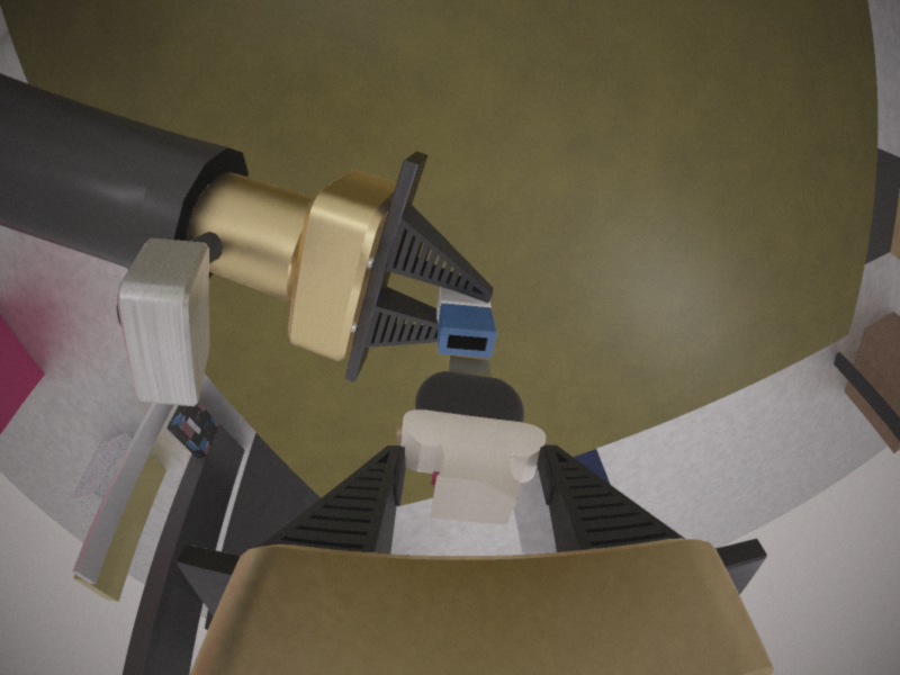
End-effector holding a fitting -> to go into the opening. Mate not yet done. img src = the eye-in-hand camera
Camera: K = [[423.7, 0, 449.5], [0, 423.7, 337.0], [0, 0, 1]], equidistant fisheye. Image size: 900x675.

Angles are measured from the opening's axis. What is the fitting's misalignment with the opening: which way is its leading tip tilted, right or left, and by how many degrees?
Right, 2 degrees
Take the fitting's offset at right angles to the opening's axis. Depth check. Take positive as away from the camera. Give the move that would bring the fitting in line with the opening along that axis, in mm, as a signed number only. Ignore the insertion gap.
-2
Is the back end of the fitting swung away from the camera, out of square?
No
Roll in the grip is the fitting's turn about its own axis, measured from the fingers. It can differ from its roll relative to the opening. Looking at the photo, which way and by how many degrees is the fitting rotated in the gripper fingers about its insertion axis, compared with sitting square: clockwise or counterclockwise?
clockwise, 9°
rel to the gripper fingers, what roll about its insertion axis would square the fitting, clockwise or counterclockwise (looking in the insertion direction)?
counterclockwise
